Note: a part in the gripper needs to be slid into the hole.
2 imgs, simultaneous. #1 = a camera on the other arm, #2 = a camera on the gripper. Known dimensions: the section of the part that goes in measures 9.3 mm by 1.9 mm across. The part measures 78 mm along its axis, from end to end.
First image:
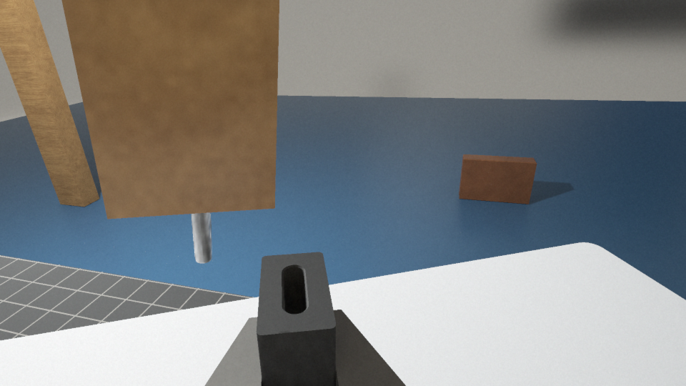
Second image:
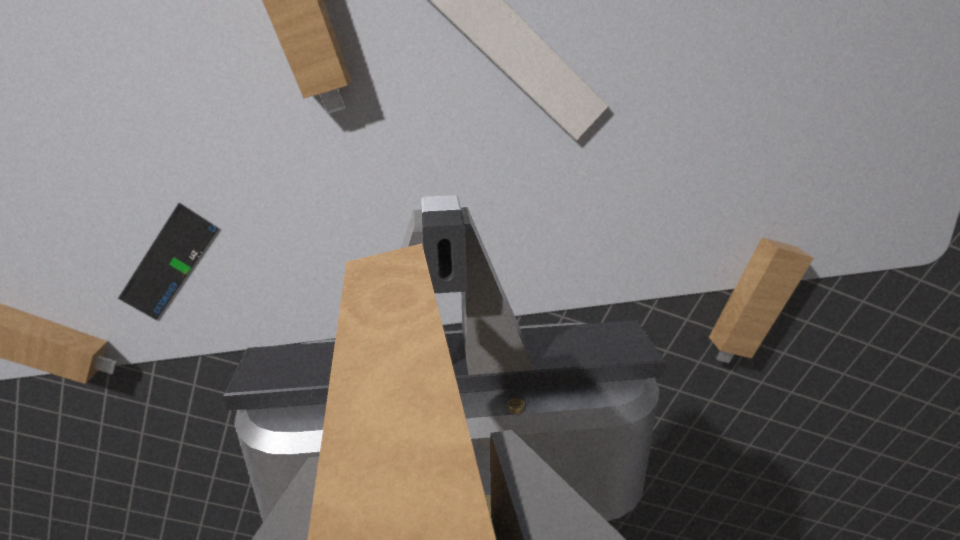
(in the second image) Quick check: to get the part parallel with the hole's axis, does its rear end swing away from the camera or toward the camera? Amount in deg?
0 degrees

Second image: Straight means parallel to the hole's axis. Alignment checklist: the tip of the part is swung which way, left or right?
left

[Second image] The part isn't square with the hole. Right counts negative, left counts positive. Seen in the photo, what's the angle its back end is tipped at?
-4°

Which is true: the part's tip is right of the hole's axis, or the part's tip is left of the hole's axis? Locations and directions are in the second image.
Left

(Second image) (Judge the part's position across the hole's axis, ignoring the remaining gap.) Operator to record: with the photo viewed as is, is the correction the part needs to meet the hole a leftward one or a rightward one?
Rightward

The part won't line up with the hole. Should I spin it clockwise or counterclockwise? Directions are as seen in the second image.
Spin it 9° clockwise.

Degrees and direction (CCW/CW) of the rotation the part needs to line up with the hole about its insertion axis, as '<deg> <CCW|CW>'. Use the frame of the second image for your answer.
9 CW
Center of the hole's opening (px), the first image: (294, 287)
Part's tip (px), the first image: (204, 244)
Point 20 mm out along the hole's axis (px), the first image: (286, 152)
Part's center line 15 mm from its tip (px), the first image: (195, 130)
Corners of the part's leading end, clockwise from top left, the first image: (197, 228), (211, 227), (211, 262), (195, 263)
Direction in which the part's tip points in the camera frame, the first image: [-0.07, 0.91, 0.41]
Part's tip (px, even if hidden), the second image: (395, 278)
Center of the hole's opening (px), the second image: (445, 260)
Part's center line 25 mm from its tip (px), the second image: (401, 339)
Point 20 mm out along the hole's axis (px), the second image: (450, 300)
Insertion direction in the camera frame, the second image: [-0.09, -0.43, 0.90]
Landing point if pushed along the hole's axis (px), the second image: (397, 263)
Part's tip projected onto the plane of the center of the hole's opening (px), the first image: (212, 294)
